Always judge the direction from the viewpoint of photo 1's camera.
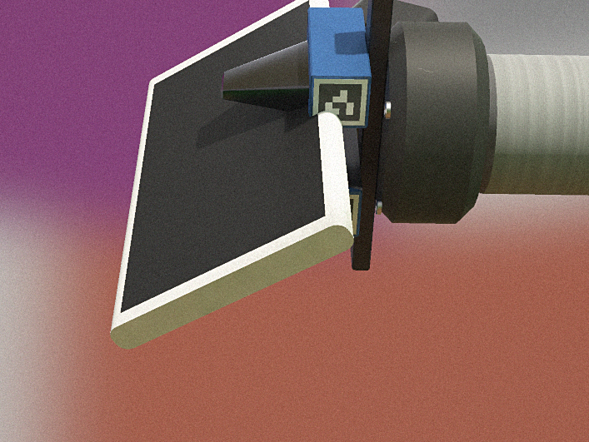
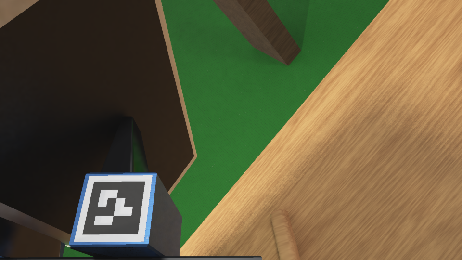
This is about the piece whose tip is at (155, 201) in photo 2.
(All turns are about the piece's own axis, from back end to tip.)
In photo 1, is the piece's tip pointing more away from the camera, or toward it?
toward

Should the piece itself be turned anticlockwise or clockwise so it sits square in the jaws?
clockwise

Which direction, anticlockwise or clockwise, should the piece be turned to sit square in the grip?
clockwise
